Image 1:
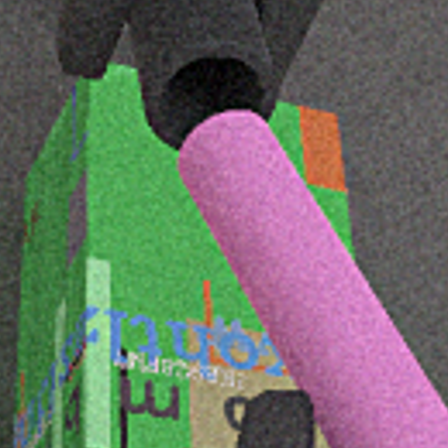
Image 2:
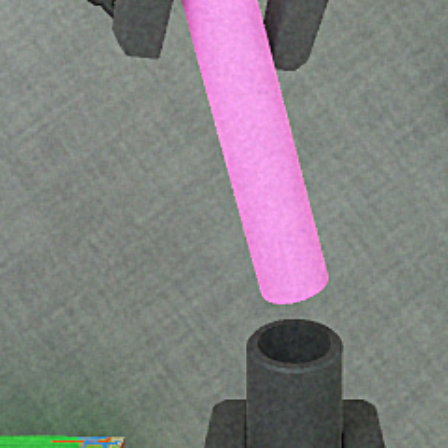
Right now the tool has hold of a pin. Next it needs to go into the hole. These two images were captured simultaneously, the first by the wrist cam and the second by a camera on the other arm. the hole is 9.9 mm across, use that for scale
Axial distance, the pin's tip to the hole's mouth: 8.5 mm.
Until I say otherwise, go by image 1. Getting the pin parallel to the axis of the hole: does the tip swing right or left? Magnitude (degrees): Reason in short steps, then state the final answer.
Tip at (224, 151)
30 mm back along its center line: (360, 381)
If it were straight, that would be at (279, 377)
The difference has a component of 78.8 px right
At about 12.86 px/mm, that's 78.8 / 12.86 = 6.1 mm
Its rear end leans asin(6.1 / 30) = 12° that way, so its tip points left
So: 12 degrees right
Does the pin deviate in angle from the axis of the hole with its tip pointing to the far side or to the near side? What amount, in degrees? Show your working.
Tip at (224, 151)
30 mm back along its center line: (360, 381)
If it were straight, that would be at (279, 377)
The difference has a component of 34.3 px to the far side
At about 9.86 px/mm, that's 34.3 / 9.86 = 3.5 mm
Its rear end leans asin(3.5 / 30) = 7° that way, so its tip points to the near side
So: 7 degrees to the near side
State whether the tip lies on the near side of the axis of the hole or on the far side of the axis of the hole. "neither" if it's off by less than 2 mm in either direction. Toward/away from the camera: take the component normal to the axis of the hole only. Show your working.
Image 1: tip at (224, 151), hole at (212, 99)
Image 2: tip at (294, 284), hole at (294, 342)
Let g be the gap along the axis, d the offset away from image 1's camera, and s the offset to the right in image 1
s ≈ 0.0 mm
In image 1 it looks 4.8 mm out along the axis: 0.57 g + 0.82 d = 4.8
In image 2 it looks 7.3 mm out along the axis: 0.86 g + 0.44 d - 0.27 s = 7.3
Solving: g = 8.5 mm, d = -0.1 mm
So: neither
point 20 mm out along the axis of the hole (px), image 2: (294, 203)
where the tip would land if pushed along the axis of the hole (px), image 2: (294, 343)
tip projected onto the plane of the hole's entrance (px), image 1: (212, 99)
